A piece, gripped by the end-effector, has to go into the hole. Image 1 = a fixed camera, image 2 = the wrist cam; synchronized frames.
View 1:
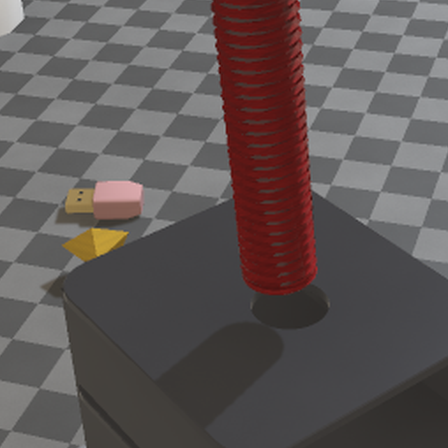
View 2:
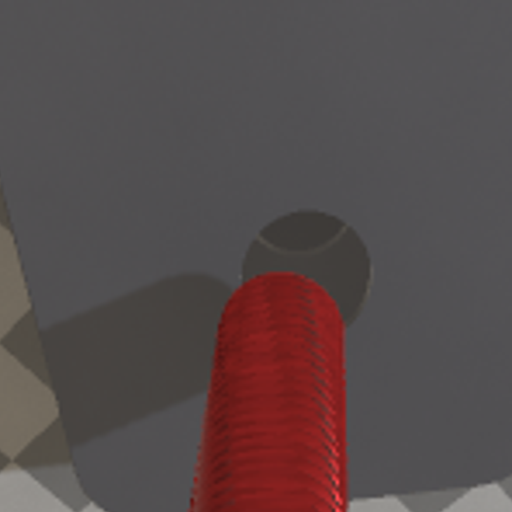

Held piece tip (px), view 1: (279, 273)
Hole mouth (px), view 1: (289, 304)
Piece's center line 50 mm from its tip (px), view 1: (264, 106)
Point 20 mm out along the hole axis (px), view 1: (288, 243)
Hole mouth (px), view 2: (306, 279)
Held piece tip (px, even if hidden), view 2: (280, 332)
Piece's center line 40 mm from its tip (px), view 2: (271, 466)
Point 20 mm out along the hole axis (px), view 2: (311, 334)
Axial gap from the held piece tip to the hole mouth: 13.9 mm
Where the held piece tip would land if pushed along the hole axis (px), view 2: (279, 295)
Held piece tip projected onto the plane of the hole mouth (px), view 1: (280, 314)

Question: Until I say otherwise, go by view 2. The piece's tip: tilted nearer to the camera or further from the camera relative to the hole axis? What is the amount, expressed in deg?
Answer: 0°

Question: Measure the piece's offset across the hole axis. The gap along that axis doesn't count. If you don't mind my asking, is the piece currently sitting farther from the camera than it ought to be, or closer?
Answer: farther

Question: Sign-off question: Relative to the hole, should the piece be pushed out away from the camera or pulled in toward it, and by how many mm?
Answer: In toward the camera, 2.1 mm
